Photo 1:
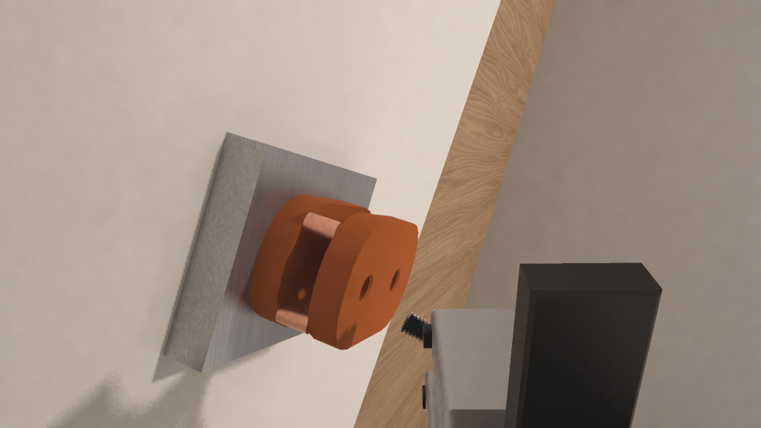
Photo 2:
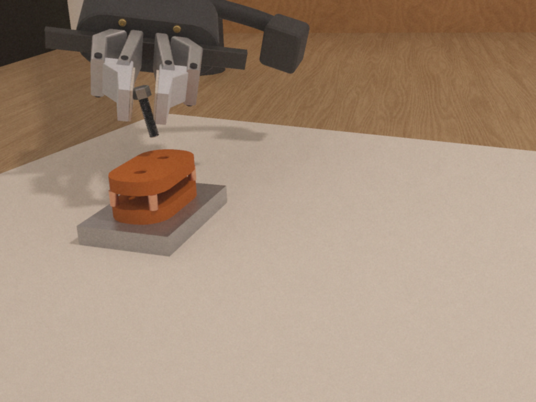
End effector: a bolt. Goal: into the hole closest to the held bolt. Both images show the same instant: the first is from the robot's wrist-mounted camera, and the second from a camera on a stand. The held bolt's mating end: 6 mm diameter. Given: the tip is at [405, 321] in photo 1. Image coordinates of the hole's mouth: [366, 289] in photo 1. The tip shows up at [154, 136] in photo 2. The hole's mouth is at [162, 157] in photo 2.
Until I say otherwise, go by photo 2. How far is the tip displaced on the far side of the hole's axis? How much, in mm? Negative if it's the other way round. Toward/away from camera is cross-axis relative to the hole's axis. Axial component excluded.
2
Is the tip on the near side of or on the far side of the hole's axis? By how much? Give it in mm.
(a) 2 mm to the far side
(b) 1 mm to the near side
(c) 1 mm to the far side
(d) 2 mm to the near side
a
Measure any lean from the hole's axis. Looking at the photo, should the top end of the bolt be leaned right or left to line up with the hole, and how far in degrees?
Right, 11°
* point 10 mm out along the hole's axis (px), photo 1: [401, 302]
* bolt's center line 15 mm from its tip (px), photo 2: [147, 111]
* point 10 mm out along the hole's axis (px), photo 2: [161, 140]
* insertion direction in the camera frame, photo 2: [0.03, 0.93, 0.36]
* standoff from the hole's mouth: 13 mm
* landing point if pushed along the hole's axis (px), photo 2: [156, 156]
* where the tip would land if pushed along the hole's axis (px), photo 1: [361, 304]
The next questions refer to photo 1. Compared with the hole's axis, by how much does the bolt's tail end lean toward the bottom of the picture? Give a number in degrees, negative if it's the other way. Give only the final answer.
9
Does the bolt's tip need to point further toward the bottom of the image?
Yes
